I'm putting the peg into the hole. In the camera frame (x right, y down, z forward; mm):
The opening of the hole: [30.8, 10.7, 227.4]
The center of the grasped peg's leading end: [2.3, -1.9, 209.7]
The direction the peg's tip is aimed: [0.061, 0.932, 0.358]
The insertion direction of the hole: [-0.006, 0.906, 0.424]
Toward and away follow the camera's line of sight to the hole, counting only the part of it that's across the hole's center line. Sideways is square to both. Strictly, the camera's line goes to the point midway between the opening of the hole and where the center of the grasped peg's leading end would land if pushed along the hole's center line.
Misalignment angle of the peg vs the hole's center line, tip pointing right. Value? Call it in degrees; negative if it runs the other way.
4
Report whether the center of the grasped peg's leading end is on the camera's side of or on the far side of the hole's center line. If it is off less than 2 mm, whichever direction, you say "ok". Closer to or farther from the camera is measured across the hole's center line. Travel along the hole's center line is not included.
camera's side
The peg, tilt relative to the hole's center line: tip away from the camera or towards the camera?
towards
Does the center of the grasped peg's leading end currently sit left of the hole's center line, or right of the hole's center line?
left
